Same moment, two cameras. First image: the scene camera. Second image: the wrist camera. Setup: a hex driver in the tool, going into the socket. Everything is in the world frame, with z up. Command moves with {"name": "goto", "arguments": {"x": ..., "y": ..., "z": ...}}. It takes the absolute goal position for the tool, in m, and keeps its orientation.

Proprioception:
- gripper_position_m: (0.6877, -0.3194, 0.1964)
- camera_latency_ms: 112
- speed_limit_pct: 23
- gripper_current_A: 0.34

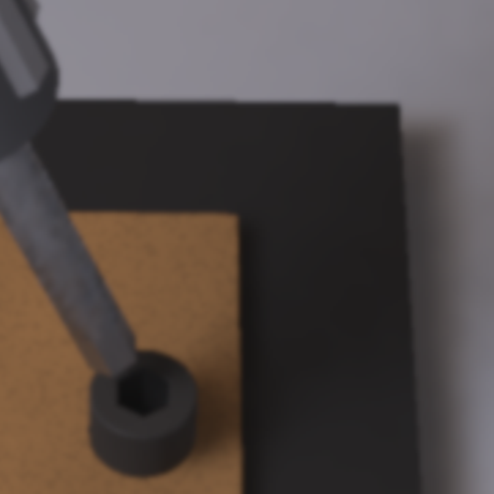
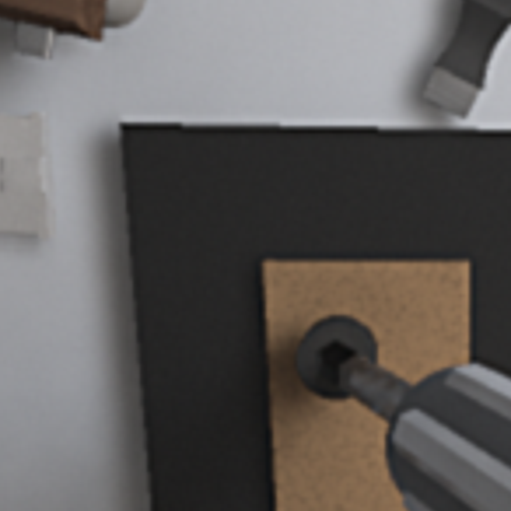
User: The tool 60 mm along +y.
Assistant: {"name": "goto", "arguments": {"x": 0.6877, "y": -0.2594, "z": 0.1964}}
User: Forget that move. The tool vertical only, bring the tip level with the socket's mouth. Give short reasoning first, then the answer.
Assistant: Now at (0.6877, -0.3194, 0.1964)
Move by (0.0000, 0.0000, -0.0074)
x: 0.6877 + 0.0000 = 0.6877
y: -0.3194 + 0.0000 = -0.3194
z: 0.1964 - 0.0074 = 0.1890
So: {"name": "goto", "arguments": {"x": 0.6877, "y": -0.3194, "z": 0.1890}}
